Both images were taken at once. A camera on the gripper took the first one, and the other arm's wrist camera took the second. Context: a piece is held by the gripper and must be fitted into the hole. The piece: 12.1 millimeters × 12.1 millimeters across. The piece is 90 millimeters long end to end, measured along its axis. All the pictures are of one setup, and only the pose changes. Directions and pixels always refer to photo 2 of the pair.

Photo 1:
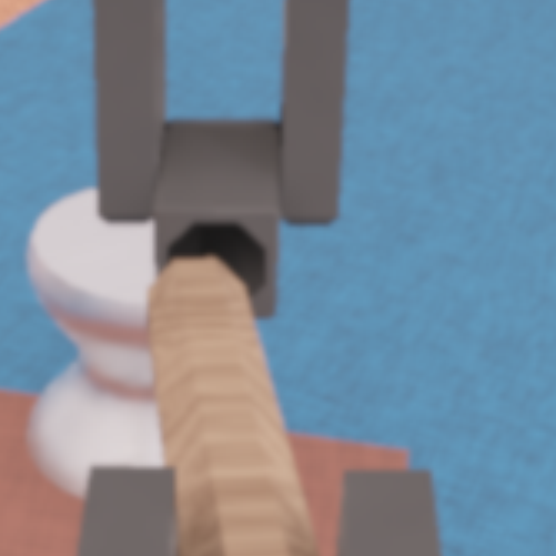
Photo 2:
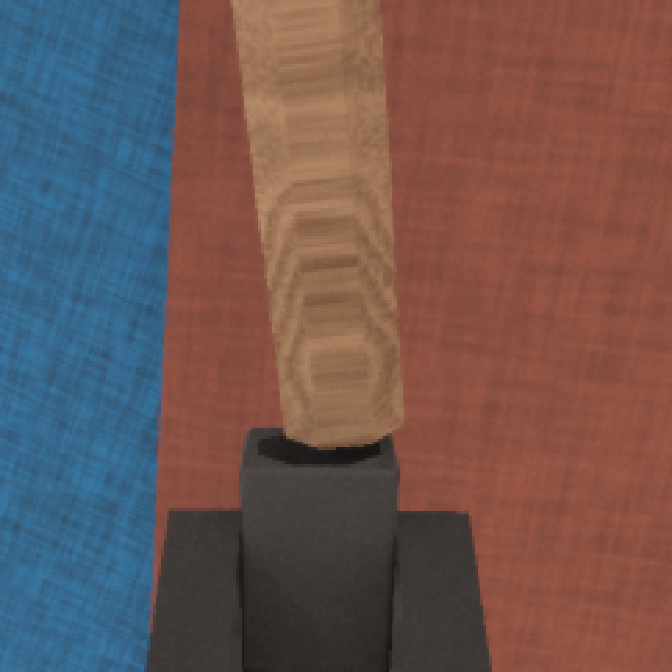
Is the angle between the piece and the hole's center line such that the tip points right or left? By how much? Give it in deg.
Right, 6°

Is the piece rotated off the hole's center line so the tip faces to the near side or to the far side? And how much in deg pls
Far side, 11°

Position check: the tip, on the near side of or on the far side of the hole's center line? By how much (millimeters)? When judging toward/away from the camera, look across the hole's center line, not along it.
Far side, 4.7 mm

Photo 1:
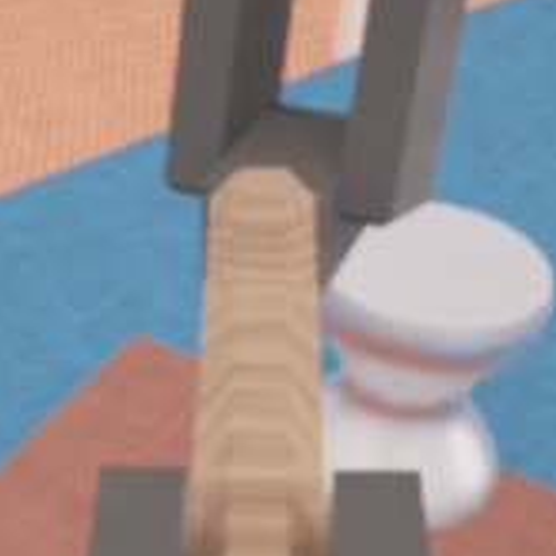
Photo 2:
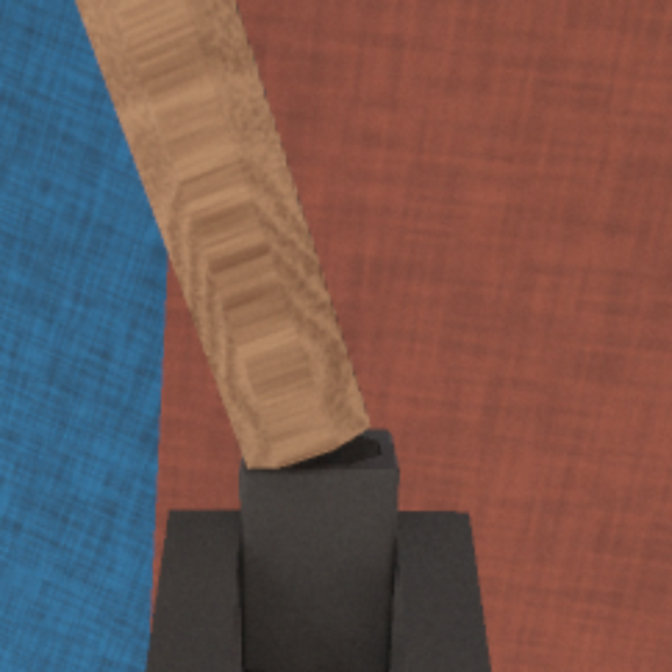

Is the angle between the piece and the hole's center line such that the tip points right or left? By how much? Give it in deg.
Right, 19°

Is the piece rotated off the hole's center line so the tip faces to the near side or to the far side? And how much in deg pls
Near side, 1°

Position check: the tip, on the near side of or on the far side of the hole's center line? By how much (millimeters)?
Near side, 5.7 mm

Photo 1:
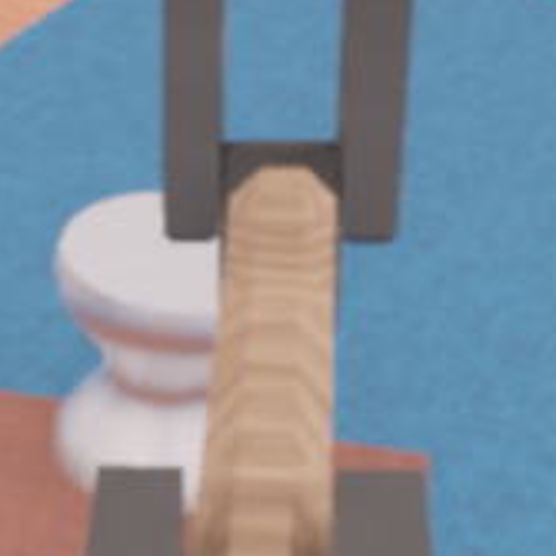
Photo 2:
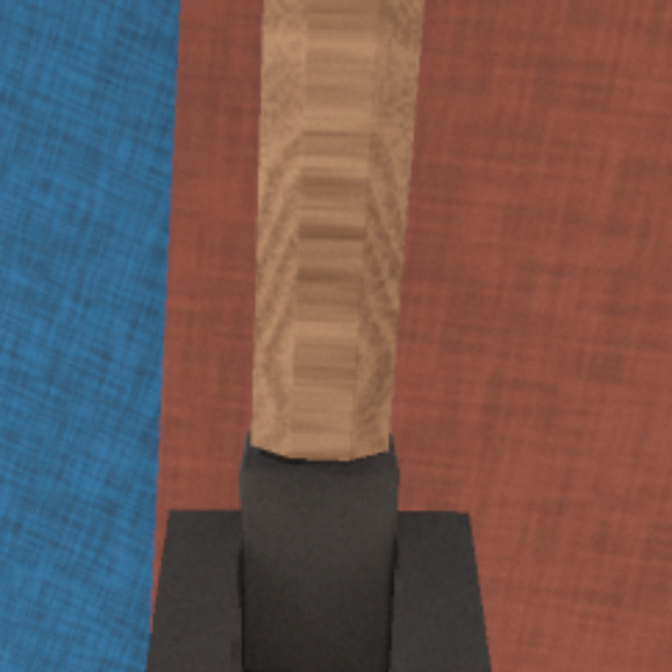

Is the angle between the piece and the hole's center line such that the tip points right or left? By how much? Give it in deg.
Left, 2°

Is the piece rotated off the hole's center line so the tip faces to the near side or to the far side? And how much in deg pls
0°

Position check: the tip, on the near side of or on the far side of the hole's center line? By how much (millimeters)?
Near side, 11.6 mm

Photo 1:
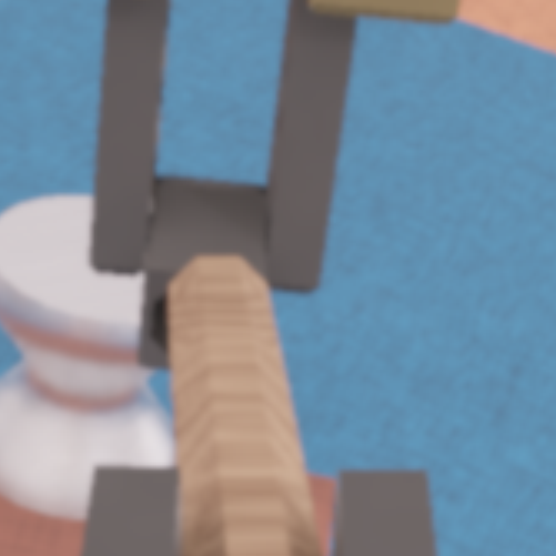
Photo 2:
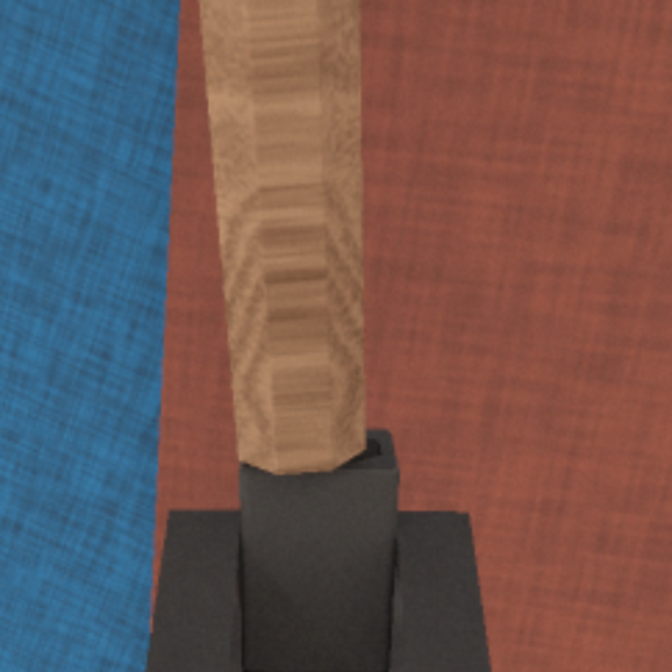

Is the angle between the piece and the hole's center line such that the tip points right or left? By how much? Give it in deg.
Right, 3°

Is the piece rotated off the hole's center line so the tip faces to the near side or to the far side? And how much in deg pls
Far side, 11°

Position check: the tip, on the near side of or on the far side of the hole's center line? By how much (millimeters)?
Near side, 4.4 mm

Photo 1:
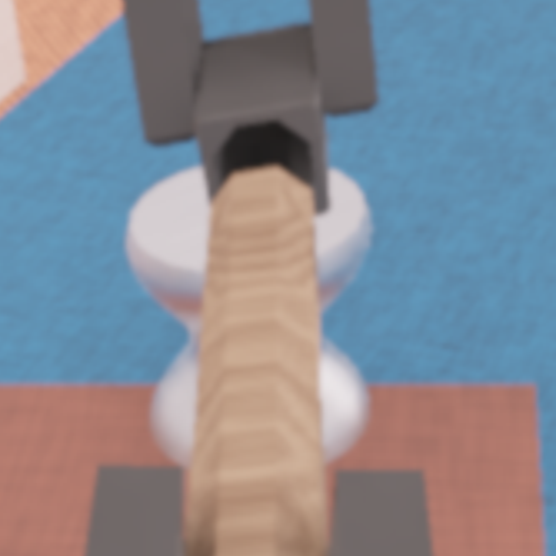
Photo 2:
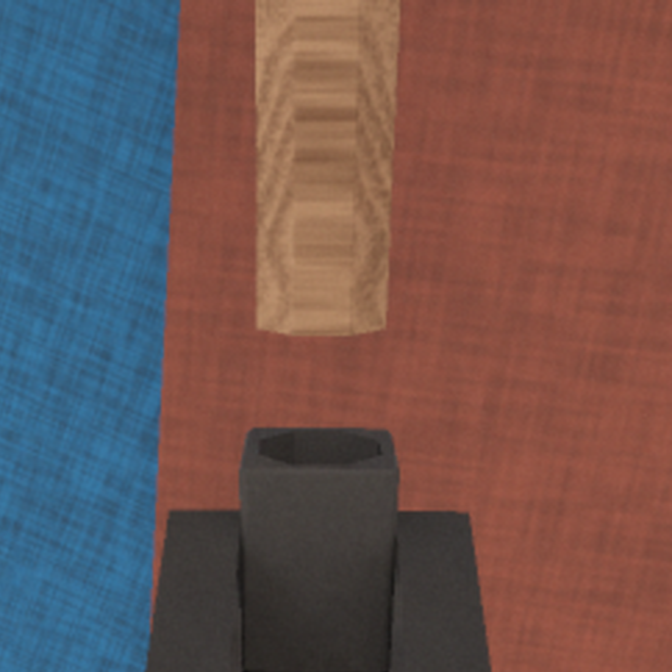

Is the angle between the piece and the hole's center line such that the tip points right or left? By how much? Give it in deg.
0°

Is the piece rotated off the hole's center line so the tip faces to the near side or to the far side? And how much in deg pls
0°

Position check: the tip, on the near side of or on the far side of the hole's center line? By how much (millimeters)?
0.0 mm
